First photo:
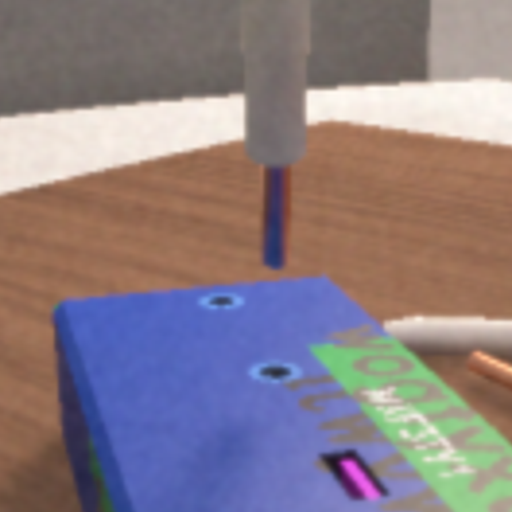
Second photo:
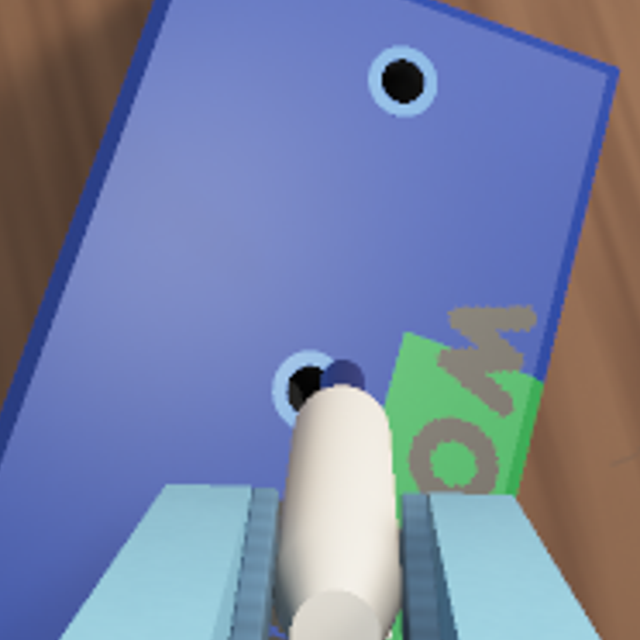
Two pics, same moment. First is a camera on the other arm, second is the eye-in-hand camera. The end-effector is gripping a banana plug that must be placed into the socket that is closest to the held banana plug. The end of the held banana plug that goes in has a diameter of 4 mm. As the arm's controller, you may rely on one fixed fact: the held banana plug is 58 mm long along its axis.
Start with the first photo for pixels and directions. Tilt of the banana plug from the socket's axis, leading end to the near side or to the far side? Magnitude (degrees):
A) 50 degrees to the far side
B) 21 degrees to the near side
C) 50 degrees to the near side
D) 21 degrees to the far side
D

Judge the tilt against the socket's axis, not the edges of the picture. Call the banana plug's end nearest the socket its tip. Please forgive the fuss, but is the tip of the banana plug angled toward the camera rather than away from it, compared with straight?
No

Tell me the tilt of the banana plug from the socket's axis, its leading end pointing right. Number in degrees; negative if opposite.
0

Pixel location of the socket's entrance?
(275, 372)

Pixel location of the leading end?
(275, 263)

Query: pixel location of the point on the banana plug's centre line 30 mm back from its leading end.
(275, 66)

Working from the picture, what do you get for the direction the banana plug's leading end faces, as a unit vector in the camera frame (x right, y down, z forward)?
[0.01, 0.76, 0.65]

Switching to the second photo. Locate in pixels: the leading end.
(342, 380)

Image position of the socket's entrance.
(310, 391)

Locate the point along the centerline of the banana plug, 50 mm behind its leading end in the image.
(337, 583)

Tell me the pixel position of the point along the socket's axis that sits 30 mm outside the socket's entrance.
(375, 369)

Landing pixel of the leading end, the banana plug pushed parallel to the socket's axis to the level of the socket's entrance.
(310, 391)

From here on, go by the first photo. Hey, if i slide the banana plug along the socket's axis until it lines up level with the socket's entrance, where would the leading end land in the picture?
(276, 372)
